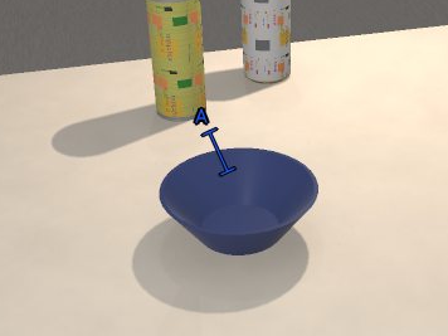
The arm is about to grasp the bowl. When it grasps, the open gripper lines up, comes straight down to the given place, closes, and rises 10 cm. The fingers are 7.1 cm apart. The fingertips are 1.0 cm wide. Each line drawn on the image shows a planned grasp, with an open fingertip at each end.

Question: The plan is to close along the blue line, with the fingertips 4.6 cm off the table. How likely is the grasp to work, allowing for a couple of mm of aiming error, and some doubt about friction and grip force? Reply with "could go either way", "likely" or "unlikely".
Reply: unlikely
